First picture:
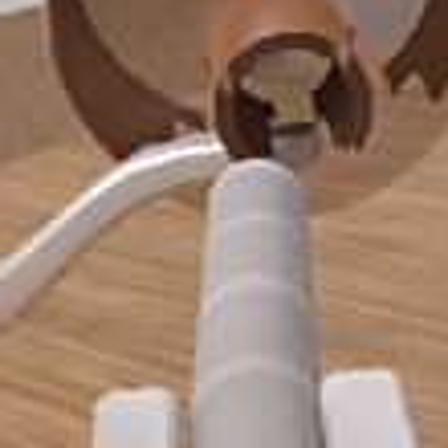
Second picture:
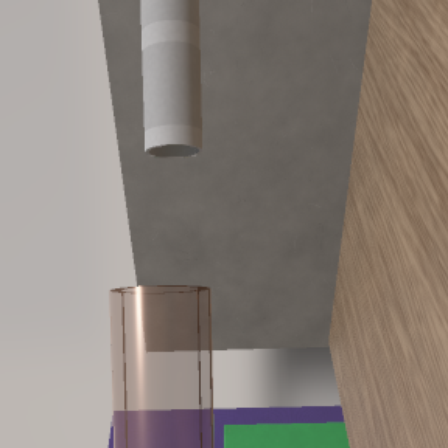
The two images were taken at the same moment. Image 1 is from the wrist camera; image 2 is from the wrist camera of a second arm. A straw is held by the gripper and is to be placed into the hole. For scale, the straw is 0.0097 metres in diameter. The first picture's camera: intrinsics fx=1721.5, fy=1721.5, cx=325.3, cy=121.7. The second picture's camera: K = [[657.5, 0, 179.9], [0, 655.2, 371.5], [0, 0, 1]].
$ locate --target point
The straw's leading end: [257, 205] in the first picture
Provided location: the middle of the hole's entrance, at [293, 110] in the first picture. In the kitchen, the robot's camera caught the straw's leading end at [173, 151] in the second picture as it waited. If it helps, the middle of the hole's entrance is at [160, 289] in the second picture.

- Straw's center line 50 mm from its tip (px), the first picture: [257, 422]
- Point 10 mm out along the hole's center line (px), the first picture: [299, 134]
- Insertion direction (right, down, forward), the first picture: [-0.08, -0.26, 0.96]
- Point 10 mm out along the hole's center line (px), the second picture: [158, 233]
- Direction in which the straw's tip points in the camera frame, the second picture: [0.03, 1.00, 0.09]
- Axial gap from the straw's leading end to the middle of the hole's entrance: 23 mm
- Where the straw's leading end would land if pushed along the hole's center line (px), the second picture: [177, 286]
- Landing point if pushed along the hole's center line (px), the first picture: [249, 142]

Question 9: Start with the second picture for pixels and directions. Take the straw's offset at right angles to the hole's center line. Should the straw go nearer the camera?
No

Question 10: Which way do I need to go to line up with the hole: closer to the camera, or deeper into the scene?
Deeper into the scene.

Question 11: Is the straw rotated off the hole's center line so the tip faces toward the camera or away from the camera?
Away

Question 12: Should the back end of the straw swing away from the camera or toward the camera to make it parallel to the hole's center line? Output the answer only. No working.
Away

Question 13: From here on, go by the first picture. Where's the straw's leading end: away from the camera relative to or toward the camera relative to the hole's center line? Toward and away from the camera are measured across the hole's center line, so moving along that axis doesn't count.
Away
